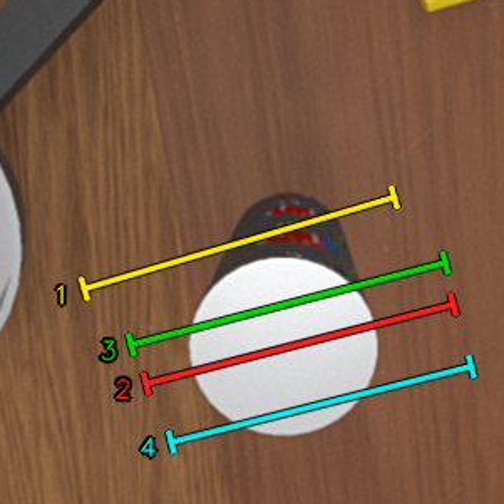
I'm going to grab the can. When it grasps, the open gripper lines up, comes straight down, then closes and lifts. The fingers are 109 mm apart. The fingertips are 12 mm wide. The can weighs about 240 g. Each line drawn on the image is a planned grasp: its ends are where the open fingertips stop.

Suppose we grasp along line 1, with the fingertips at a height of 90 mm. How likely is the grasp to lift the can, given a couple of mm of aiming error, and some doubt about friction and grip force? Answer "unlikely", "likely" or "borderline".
unlikely
